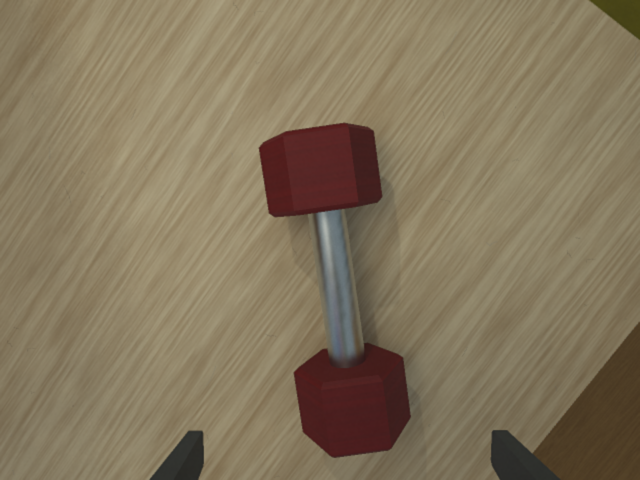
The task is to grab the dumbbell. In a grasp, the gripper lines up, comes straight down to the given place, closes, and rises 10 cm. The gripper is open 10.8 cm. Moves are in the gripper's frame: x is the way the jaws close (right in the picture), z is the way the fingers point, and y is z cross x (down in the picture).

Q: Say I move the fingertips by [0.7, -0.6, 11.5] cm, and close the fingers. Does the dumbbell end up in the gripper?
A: No.
